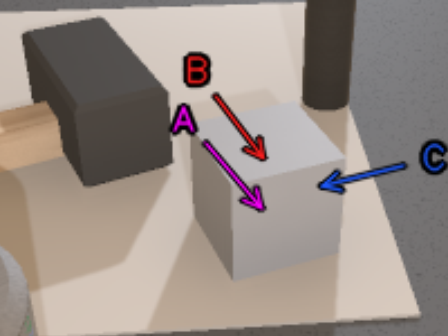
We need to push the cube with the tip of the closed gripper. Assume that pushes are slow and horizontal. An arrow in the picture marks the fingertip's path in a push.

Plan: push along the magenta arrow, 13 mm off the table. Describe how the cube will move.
It slides along with almost no turn.
